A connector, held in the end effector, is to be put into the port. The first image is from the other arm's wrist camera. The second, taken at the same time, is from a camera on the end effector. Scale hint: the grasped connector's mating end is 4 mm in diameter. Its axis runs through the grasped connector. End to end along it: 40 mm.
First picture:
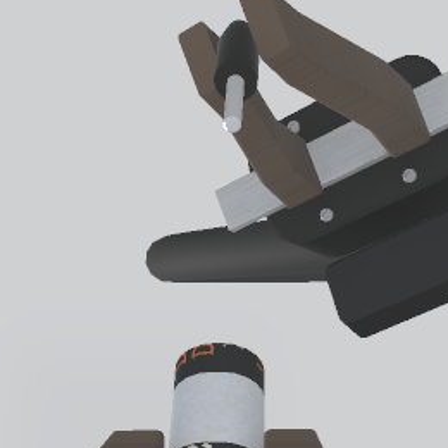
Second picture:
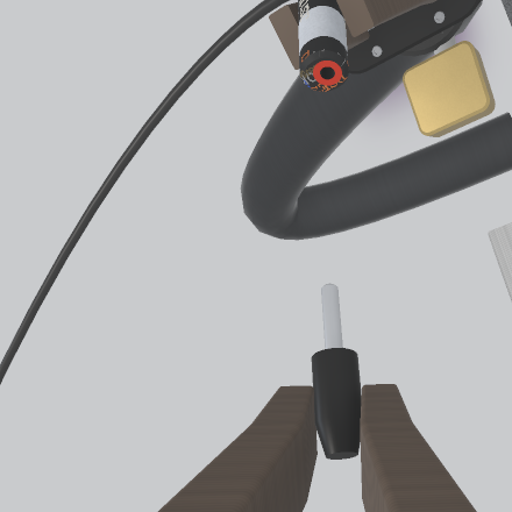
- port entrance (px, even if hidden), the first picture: [227, 365]
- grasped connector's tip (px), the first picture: [232, 126]
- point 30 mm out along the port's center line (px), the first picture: [231, 243]
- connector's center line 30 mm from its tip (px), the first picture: [238, 54]
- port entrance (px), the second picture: [327, 73]
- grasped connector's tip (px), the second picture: [329, 286]
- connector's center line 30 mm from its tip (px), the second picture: [338, 409]
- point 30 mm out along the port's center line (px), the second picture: [331, 153]
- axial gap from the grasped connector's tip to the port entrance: 71.6 mm
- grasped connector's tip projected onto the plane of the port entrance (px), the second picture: [320, 69]
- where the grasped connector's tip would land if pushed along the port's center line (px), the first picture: [221, 374]
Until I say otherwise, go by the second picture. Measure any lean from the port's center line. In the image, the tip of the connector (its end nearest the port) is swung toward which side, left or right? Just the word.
left
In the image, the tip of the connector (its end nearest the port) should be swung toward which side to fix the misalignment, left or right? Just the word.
right
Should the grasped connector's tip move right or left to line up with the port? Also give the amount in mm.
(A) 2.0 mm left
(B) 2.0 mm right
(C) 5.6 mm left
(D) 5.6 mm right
B
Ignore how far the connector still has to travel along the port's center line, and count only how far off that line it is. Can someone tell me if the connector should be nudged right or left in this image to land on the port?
It should be nudged right.
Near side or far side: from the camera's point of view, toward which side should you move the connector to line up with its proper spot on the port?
Far side
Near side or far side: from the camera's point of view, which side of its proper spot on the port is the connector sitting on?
Near side
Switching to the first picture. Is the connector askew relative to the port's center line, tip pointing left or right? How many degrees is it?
left, 1 degree
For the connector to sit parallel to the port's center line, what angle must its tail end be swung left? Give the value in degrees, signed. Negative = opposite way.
1
